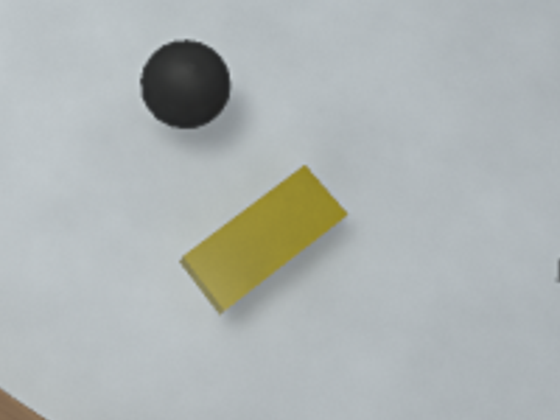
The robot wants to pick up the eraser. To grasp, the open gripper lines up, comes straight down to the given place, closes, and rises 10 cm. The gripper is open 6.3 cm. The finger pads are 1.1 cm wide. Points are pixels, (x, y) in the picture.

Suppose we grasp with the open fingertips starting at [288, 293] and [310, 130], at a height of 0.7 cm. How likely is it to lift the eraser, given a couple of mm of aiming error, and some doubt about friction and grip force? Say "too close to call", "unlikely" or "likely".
too close to call
